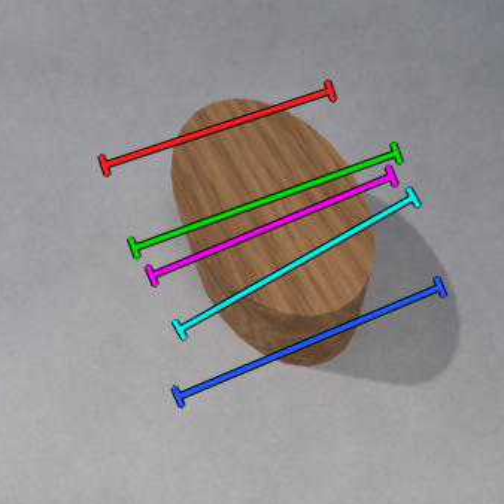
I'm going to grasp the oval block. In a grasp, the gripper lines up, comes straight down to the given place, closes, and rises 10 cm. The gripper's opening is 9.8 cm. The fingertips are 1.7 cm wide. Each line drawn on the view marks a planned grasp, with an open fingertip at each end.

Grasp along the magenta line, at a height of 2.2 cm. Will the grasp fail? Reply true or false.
false
